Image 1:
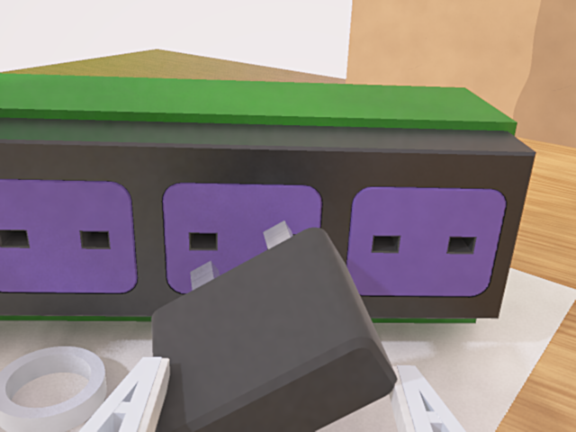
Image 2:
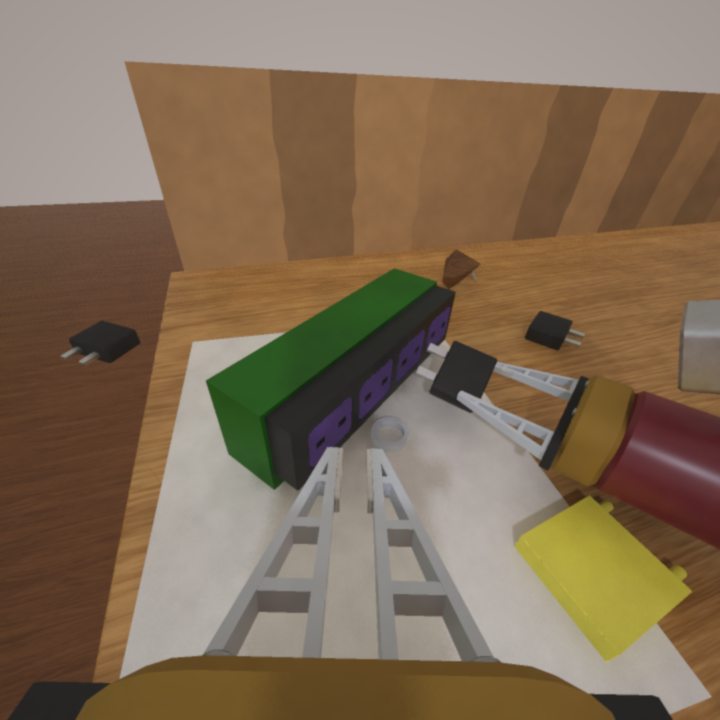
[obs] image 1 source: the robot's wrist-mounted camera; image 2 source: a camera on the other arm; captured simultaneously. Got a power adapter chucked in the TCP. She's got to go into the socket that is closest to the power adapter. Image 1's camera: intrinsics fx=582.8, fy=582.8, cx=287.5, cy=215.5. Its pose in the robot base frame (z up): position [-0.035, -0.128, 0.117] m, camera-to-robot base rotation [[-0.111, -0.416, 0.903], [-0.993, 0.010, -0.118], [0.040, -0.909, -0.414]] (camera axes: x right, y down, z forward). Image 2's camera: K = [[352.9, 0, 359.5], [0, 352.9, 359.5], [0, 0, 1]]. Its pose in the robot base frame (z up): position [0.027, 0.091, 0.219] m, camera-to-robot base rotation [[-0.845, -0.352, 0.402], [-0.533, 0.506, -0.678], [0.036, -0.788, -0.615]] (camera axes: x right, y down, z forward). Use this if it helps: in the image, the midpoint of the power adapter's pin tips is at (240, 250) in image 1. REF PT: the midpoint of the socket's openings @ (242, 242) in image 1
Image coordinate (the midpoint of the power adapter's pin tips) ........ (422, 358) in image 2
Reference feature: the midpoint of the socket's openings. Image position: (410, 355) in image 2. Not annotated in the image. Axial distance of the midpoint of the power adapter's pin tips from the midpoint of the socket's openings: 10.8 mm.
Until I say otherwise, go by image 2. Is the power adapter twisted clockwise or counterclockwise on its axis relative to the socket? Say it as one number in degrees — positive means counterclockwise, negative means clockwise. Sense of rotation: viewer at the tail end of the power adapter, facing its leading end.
+31
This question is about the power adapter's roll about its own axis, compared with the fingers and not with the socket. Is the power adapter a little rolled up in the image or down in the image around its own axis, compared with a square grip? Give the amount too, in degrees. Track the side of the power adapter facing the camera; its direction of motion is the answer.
down, 29 deg
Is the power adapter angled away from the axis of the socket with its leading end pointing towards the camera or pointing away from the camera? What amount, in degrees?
towards, 13 deg
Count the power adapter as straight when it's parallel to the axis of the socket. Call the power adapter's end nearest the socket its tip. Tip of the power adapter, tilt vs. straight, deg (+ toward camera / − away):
13°
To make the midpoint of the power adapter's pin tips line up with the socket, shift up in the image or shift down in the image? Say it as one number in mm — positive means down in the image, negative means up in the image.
+2.2
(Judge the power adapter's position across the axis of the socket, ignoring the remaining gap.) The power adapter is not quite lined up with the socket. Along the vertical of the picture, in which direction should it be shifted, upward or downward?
Downward
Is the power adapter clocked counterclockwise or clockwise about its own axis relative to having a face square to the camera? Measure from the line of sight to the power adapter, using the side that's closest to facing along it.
clockwise
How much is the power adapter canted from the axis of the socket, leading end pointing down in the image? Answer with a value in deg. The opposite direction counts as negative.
-1
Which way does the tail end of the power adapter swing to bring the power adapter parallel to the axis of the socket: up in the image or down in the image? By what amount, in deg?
up, 1 deg
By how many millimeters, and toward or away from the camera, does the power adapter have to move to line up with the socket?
2.2 mm away from the camera.
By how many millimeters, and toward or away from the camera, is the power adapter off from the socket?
2.2 mm toward the camera.
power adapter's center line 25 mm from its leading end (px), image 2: (451, 371)
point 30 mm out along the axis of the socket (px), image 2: (443, 370)
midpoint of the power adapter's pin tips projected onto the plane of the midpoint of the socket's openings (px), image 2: (411, 353)
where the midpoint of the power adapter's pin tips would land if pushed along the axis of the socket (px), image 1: (241, 232)
